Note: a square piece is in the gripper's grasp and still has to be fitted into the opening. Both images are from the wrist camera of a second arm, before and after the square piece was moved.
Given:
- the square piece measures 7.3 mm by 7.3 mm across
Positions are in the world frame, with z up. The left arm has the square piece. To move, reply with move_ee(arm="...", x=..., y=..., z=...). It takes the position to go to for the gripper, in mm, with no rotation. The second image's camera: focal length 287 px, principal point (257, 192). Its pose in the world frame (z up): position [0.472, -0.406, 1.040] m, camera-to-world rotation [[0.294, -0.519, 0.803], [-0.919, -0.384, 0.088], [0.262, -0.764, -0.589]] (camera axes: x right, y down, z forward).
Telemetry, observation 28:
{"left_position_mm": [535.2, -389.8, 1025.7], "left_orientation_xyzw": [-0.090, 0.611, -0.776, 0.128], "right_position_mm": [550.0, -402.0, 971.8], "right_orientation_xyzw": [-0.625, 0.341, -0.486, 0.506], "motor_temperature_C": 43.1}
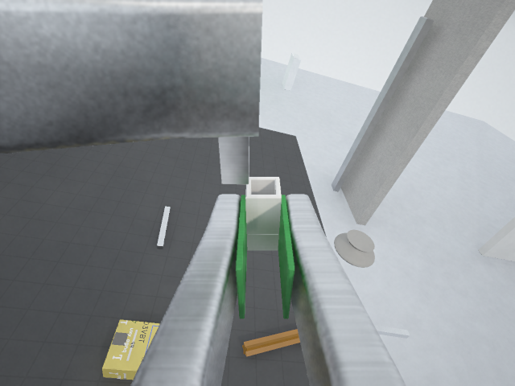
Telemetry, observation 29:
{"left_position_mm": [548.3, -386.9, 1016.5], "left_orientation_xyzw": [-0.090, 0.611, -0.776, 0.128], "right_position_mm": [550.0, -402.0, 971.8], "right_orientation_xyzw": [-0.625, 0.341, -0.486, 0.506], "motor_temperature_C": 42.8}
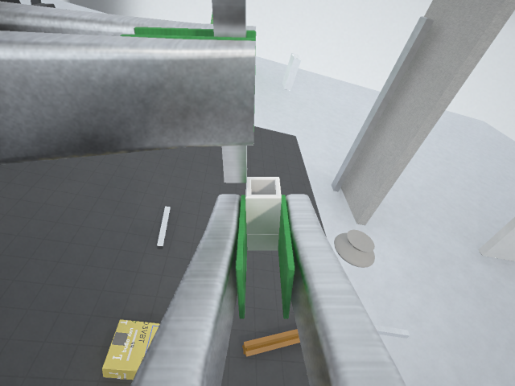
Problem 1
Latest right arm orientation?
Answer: [-0.625, 0.341, -0.486, 0.506]

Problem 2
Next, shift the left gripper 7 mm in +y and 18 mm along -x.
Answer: move_ee(arm="left", x=530.3, y=-379.9, z=1016.5)

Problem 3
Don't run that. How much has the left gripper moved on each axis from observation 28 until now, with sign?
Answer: [13.1, 2.9, -9.2]
